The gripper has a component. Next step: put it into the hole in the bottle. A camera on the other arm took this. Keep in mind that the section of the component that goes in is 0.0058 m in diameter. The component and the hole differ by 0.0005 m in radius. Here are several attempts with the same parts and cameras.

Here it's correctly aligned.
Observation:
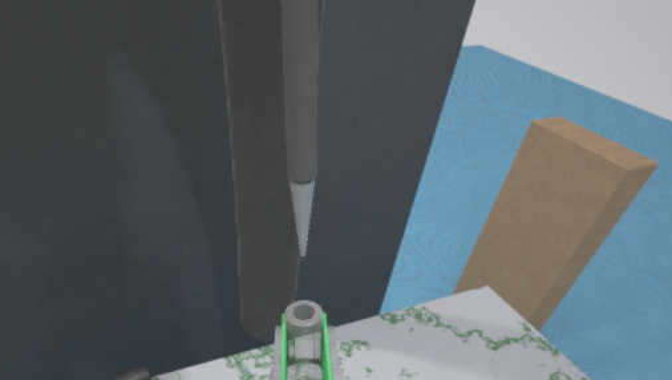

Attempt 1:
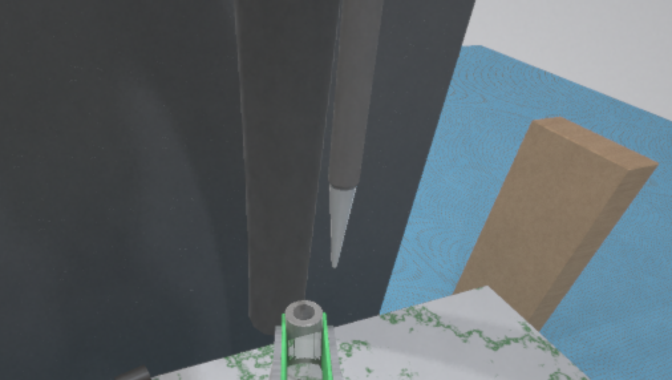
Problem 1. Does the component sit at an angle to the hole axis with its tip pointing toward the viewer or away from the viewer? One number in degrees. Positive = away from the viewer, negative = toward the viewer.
-2
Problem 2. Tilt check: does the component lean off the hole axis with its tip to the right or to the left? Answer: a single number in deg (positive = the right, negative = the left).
-3
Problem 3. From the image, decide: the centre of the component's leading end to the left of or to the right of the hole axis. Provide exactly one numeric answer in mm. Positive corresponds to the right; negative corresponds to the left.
+8.1
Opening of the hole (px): (303, 312)
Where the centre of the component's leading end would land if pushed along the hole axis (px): (330, 330)

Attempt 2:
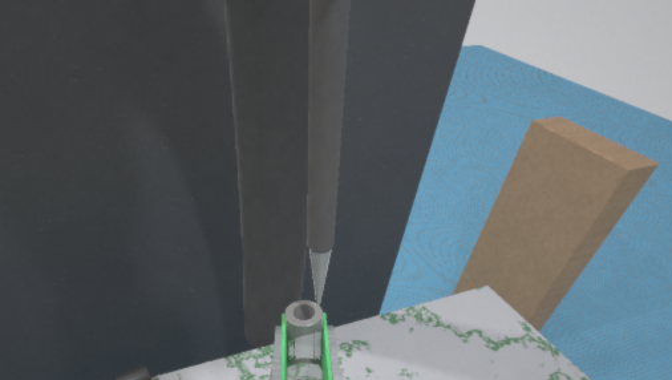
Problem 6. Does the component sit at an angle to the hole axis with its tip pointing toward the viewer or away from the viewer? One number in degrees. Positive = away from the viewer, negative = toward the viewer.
+5
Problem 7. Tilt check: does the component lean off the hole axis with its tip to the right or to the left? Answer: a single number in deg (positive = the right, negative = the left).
-1
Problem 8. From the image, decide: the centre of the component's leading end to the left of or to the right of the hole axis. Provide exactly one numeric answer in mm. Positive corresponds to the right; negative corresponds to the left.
+4.3
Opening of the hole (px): (303, 312)
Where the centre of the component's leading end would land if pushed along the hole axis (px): (318, 313)

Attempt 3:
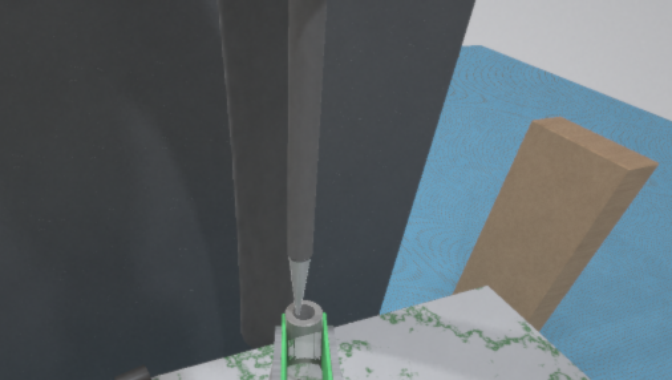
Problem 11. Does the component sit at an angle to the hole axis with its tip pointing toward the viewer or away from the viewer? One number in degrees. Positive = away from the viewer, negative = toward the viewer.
+1
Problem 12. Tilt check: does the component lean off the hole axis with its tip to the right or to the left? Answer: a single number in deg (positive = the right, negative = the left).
-2
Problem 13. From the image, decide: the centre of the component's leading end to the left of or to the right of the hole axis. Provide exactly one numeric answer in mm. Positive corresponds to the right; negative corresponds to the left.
-1.8
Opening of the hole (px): (303, 312)
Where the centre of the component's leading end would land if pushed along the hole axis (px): (297, 314)

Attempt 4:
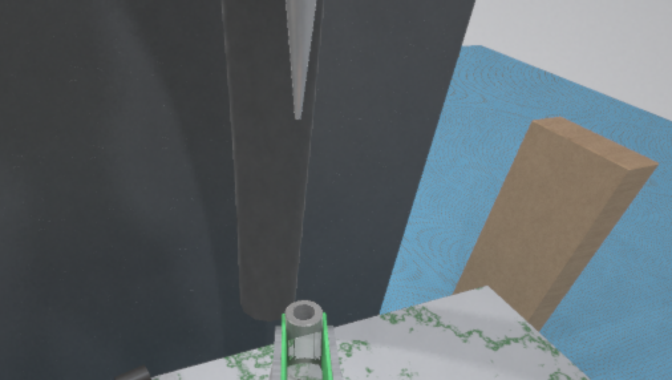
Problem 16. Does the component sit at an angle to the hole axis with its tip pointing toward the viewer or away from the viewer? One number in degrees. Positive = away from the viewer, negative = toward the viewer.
-5
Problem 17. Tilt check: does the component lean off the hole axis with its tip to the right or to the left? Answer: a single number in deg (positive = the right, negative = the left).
-3
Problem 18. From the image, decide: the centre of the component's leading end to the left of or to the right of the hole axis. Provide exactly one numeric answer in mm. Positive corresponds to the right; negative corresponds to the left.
-0.7
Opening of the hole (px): (303, 312)
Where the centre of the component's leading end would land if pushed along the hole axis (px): (301, 325)

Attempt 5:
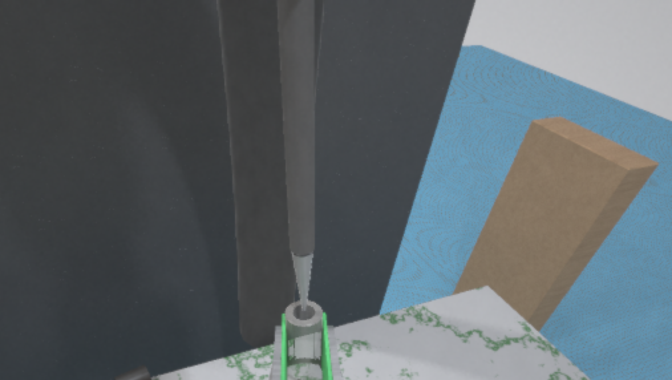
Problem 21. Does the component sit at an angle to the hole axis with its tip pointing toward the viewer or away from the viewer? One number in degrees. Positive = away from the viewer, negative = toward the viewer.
0
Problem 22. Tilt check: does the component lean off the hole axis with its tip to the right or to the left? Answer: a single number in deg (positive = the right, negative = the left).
+1
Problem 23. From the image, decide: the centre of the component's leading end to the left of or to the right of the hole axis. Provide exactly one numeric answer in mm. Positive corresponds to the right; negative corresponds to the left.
+0.1
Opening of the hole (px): (303, 312)
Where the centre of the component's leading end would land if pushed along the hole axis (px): (304, 311)

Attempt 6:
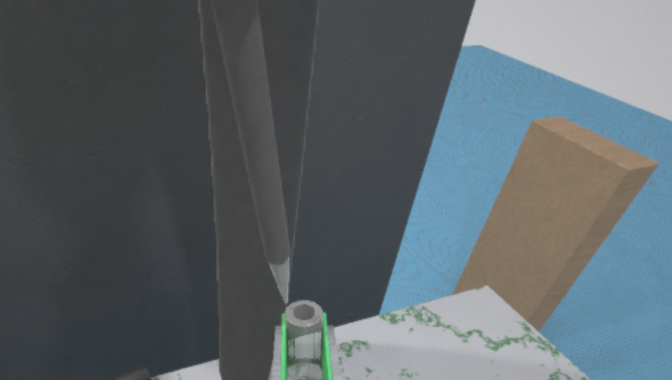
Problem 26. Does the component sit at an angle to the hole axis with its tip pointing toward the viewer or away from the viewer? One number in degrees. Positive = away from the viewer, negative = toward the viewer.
+14
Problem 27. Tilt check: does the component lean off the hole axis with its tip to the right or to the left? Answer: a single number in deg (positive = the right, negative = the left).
+3
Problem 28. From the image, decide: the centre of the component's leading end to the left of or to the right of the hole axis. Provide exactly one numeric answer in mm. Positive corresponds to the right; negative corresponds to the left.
-5.3
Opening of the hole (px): (303, 312)
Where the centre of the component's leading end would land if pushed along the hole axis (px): (286, 307)

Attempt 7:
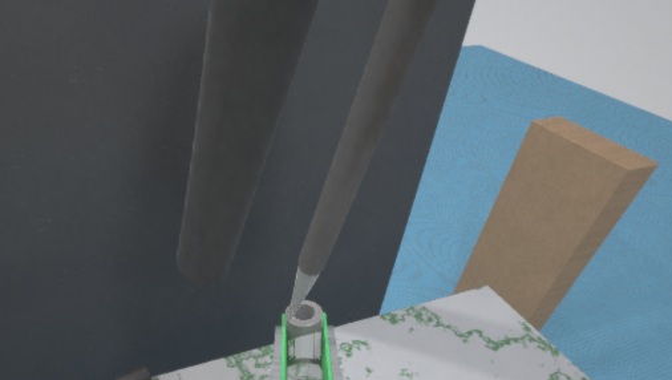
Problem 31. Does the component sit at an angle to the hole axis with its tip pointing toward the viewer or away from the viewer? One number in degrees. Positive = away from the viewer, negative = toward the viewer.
+10
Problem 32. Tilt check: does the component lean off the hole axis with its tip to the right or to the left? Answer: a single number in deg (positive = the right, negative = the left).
-15
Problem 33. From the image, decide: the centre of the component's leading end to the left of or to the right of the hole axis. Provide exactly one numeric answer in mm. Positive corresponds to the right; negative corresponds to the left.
-4.0
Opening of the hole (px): (303, 312)
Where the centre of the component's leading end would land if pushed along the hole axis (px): (290, 325)
